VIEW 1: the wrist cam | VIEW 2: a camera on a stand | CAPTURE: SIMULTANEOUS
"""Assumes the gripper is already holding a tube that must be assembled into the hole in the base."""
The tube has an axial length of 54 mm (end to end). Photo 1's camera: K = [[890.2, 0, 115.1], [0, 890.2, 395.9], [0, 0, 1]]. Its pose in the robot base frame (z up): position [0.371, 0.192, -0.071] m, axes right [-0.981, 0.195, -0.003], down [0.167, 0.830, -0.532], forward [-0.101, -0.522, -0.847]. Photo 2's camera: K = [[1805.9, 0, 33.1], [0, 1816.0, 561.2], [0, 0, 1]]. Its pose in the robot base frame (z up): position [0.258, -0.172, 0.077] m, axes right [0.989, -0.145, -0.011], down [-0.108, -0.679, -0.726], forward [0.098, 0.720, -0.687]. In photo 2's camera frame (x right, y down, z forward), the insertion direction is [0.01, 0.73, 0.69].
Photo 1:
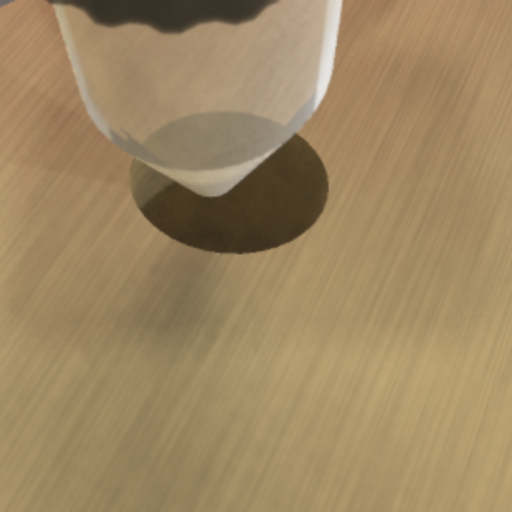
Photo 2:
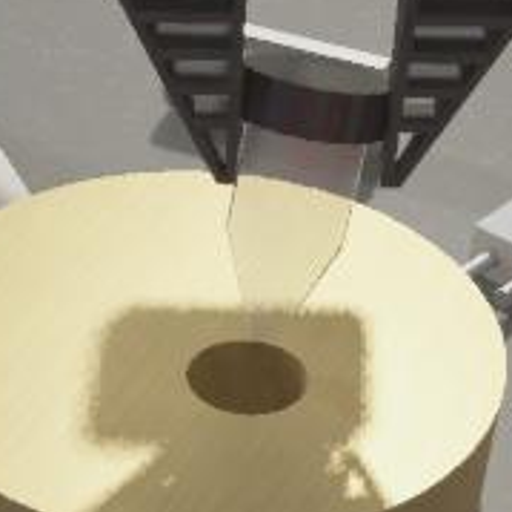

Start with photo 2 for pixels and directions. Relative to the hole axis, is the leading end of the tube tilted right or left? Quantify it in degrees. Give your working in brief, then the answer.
Leading end at (263,335)
50 mm back along its center line: (315,91)
If it were straight, that would be at (283,116)
The difference has a component of 29.8 px right
At about 5.32 px/mm, that's 29.8 / 5.32 = 5.6 mm
Its tail end leans asin(5.6 / 50) = 6° that way, so its leading end points left
Answer: Left, 6°
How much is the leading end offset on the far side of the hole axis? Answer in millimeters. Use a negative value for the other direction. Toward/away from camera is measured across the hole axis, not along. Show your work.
Photo 2: leading end at (263,335), hole at (247,376)
Photo 1: leading end at (211,173), hole at (228,178)
Let g be the gap along the axis, d the offset away from photo 2's camera, and s the offset to the right in photo 2
s ≈ 2.4 mm
In photo 2 it looks 8.6 mm out along the axis: 0.79 g + 0.61 d = 8.6
In photo 1 it looks 0.3 mm out along the axis: 0.72 g - 0.69 d - 0.05 s = 0.3
Solving: g = 6.3 mm, d = 6.0 mm
Answer: 6.0
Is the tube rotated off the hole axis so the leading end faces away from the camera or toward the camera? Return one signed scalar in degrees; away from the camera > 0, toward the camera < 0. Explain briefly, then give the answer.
If it were straight, the tube would be seen about 54° from end-on
It's seen about 71° from end-on
Its tail end leans 71 - 54 = 17° away from the camera, so its leading end points toward the camera
Answer: -17
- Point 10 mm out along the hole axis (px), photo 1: (237,114)
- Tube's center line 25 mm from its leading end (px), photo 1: (201,31)
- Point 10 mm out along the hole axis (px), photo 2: (250,337)
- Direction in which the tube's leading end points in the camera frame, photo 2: [-0.14, 0.88, 0.46]
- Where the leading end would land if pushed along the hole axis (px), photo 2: (260,360)
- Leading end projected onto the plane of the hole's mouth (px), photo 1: (207,211)
